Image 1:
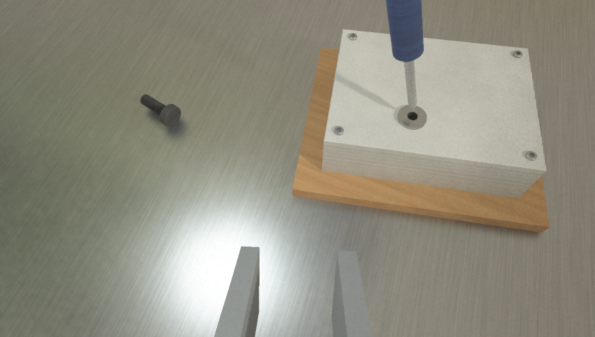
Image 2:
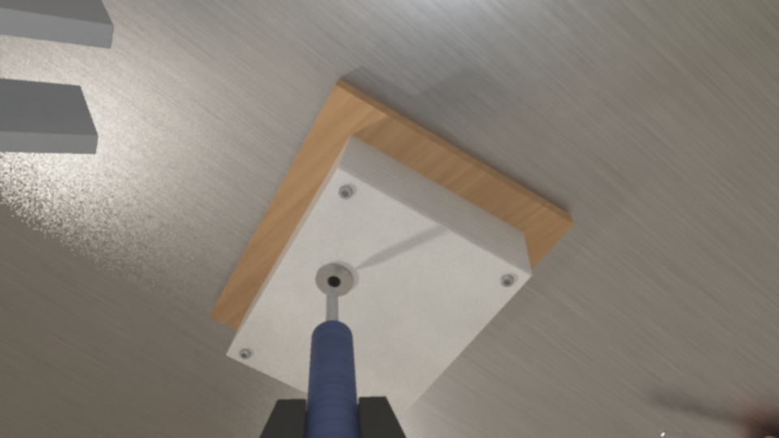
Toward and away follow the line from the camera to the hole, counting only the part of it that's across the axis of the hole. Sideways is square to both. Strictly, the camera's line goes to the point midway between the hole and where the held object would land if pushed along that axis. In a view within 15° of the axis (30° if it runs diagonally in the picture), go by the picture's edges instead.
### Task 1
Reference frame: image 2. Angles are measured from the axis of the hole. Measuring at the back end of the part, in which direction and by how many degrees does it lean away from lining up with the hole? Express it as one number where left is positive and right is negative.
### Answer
-6.8°

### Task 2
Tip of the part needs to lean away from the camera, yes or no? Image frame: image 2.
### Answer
No

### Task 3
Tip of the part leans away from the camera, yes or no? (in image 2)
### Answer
Yes
